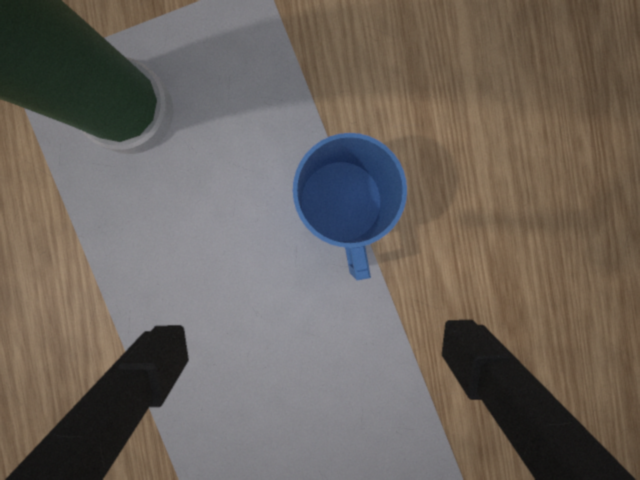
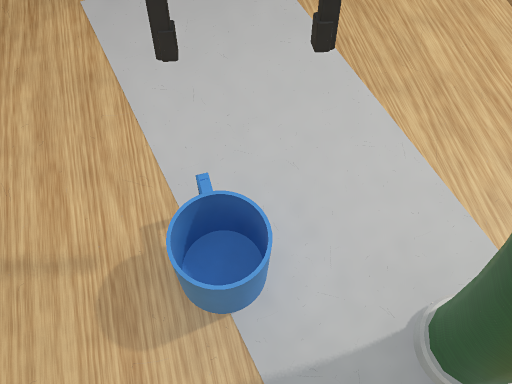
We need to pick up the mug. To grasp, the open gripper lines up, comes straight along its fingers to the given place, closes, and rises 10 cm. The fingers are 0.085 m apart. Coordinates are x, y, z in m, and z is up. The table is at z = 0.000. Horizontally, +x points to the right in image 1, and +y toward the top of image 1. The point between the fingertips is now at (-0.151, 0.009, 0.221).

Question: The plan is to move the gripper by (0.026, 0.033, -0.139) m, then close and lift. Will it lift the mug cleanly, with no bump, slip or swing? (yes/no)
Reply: no

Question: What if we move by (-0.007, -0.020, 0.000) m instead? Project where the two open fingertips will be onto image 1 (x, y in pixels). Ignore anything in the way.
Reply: (166, 404) and (421, 398)

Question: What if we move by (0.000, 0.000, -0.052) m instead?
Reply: (229, 307) and (400, 304)
